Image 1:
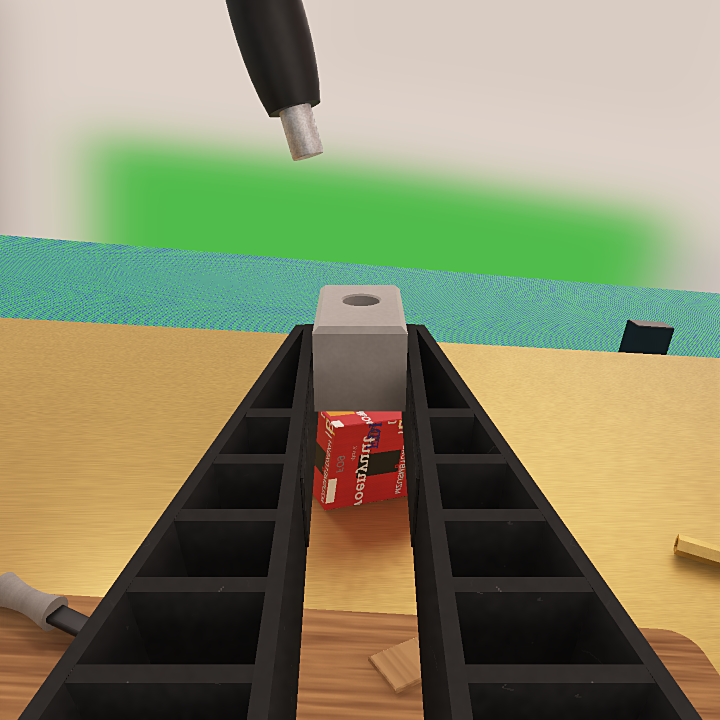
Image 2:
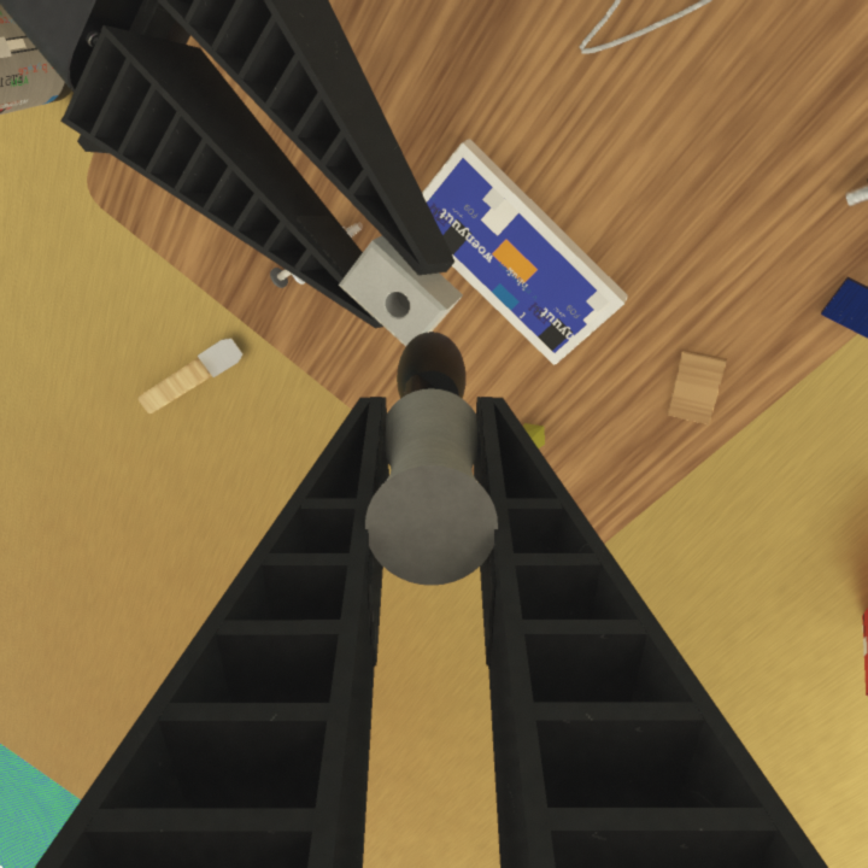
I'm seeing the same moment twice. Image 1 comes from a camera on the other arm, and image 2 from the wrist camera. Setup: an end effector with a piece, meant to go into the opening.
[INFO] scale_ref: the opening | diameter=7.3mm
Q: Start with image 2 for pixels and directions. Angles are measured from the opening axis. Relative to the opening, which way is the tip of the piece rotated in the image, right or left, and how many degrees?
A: Left, 18 degrees
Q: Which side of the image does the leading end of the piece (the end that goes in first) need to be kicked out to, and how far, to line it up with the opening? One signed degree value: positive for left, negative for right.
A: -18°
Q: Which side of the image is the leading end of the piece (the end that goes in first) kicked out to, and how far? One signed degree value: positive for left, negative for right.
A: 18°
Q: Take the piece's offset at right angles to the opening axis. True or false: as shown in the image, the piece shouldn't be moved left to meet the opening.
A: False
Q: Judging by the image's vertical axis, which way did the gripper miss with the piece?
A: Down
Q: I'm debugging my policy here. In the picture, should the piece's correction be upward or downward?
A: Upward
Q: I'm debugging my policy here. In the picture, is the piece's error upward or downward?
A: Downward
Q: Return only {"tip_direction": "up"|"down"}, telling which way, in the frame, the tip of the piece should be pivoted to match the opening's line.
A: {"tip_direction": "up"}
